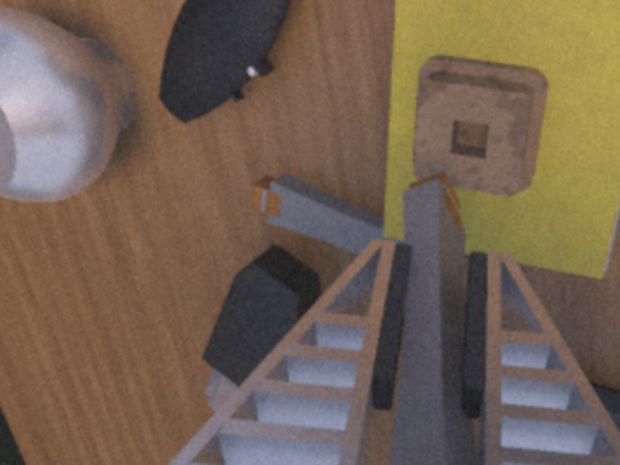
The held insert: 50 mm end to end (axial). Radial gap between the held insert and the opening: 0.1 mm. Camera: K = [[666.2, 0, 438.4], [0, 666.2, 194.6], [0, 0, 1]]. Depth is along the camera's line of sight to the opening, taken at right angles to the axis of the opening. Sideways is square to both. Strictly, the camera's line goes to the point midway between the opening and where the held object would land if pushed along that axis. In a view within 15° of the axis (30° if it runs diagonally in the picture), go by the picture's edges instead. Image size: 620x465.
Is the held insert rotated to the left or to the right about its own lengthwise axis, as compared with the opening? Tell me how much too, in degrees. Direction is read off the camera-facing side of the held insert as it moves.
Left, 26 degrees
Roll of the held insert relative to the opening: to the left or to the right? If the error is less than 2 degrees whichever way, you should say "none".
Left
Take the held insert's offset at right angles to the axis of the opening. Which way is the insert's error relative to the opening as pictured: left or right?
Left
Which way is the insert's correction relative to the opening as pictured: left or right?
Right
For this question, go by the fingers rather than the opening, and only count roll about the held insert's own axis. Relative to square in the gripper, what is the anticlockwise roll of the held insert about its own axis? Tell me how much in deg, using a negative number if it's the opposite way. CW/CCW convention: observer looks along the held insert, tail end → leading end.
27
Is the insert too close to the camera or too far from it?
Too far
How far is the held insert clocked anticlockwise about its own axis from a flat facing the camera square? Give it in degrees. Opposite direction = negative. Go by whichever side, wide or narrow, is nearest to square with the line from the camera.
22
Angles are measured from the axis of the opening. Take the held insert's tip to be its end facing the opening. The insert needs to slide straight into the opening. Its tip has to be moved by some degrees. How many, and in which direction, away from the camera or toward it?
6 degrees, away from the camera.
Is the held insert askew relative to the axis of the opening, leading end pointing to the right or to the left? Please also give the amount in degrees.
Left, 19 degrees
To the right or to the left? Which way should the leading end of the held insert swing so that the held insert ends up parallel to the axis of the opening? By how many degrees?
Right, 19 degrees
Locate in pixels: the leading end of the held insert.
(434, 190)
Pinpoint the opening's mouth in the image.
(469, 139)
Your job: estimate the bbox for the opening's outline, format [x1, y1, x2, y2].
[450, 119, 489, 159]
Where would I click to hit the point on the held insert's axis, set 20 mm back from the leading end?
(435, 282)
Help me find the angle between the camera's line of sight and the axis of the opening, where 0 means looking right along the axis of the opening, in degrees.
23 degrees
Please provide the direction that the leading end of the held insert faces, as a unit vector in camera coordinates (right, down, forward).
[-0.01, -0.62, 0.79]
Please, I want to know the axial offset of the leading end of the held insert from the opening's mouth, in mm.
12.7 mm
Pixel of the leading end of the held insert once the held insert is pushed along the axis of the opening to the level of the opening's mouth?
(452, 161)
